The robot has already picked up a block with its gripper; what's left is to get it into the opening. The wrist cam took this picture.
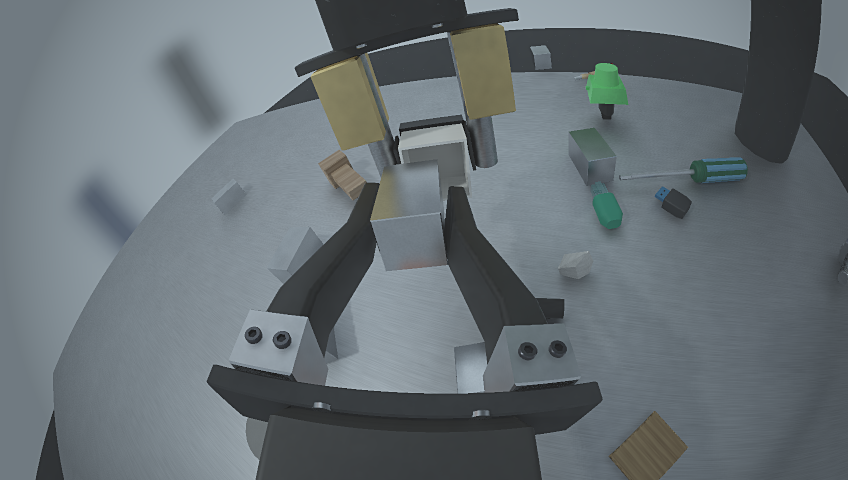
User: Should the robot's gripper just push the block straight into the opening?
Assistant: Not yet. Move the block 11.1 mm to the right and 5.0 mm nearer to the camera. Then guide it straight in.

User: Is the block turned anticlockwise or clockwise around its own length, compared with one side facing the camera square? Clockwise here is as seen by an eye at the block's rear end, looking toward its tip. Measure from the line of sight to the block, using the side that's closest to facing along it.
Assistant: Anticlockwise

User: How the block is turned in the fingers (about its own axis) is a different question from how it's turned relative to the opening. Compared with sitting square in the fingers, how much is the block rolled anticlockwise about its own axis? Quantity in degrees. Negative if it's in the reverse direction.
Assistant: 11

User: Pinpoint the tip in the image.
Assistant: (414, 185)

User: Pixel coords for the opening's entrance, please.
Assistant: (436, 173)

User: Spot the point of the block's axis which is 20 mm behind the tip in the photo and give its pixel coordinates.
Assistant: (413, 206)

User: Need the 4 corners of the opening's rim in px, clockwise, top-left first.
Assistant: (401, 150), (464, 141), (469, 195), (412, 202)

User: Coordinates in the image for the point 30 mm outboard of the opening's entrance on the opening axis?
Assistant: (438, 205)

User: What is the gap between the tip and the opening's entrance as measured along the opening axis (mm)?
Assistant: 3.8

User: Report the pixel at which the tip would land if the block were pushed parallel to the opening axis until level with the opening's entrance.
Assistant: (415, 182)

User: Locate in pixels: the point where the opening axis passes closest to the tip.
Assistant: (437, 176)
